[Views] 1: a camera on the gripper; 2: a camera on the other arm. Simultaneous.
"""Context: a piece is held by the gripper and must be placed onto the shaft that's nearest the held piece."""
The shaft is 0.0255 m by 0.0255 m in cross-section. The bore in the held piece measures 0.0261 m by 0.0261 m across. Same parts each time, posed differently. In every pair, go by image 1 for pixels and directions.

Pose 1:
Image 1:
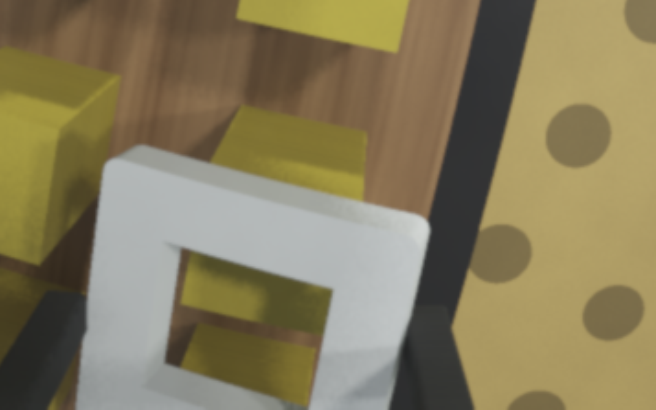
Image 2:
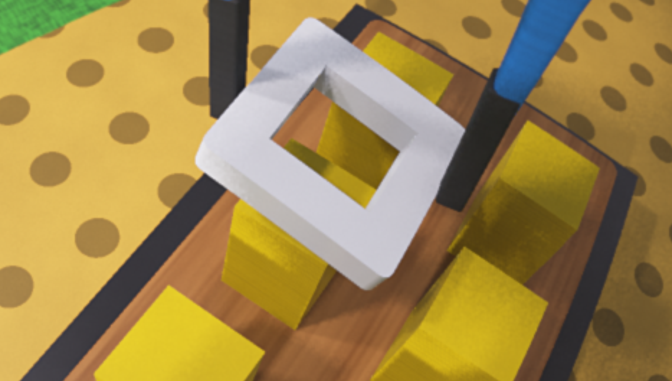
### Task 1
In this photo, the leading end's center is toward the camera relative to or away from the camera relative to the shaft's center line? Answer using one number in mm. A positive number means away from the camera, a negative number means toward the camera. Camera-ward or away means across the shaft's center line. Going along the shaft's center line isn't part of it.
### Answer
6.4

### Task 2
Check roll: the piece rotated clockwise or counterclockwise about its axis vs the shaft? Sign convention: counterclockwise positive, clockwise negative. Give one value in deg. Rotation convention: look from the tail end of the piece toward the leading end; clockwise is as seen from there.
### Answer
2

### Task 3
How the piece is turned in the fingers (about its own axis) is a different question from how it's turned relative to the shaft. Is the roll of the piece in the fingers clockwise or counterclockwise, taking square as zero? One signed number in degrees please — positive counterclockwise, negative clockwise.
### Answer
-9

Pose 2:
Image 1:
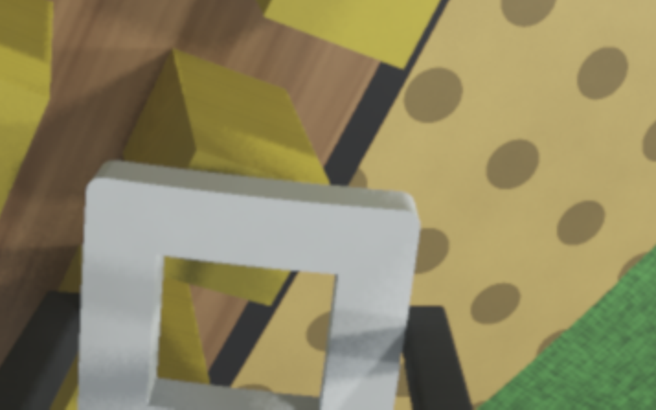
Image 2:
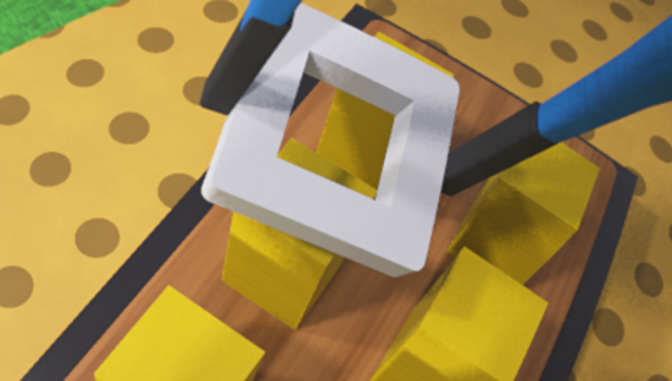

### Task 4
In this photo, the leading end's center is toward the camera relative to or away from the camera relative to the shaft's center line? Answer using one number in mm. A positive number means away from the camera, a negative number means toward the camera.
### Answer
3.2

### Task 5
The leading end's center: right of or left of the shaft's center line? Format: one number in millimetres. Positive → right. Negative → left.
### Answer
-2.3

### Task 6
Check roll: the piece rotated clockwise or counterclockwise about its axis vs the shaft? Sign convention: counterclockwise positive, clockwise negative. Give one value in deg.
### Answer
19

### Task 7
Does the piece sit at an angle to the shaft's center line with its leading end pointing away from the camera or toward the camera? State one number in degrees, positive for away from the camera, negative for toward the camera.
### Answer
16

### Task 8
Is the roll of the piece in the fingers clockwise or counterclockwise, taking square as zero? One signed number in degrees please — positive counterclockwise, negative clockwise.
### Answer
-5

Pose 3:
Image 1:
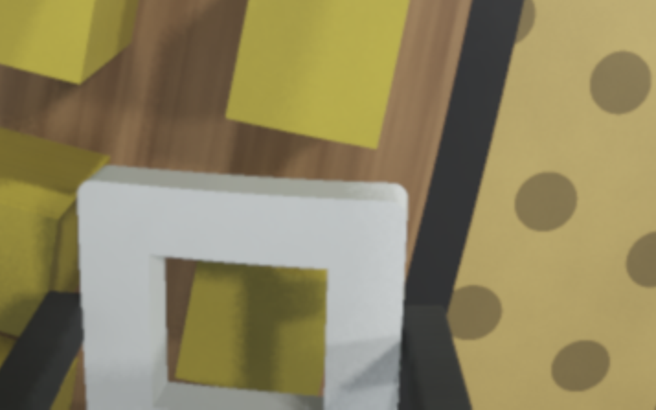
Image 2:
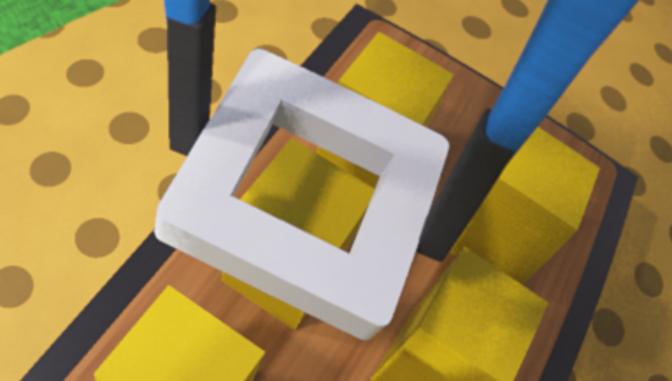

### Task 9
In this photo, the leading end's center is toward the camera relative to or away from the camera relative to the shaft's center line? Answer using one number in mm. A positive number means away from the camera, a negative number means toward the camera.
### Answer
-11.2

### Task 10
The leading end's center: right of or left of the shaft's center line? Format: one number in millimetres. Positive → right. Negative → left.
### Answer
-2.2

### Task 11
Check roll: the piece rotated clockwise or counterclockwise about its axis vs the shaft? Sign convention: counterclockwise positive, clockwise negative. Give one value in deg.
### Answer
10

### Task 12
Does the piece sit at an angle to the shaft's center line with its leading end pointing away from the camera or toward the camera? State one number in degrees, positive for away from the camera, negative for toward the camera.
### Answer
0

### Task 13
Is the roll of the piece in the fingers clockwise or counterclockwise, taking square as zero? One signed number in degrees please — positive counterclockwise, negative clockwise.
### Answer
0

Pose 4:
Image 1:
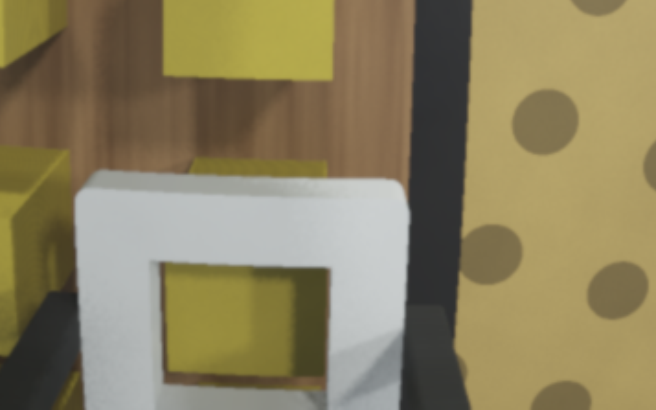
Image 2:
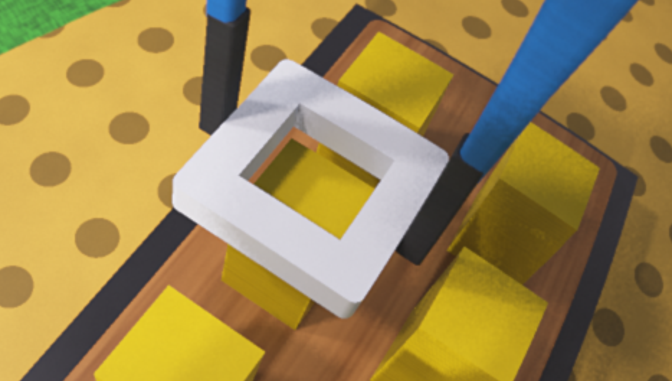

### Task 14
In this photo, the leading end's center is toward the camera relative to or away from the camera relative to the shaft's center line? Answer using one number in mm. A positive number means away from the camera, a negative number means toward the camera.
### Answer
0.0

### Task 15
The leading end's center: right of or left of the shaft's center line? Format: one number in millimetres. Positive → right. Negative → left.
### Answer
0.0

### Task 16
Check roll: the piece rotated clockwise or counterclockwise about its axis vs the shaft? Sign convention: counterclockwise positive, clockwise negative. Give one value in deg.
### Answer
0

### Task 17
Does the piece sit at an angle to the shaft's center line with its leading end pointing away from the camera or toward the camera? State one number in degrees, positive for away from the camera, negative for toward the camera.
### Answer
0

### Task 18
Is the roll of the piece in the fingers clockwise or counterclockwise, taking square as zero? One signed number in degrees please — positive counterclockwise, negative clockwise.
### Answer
0
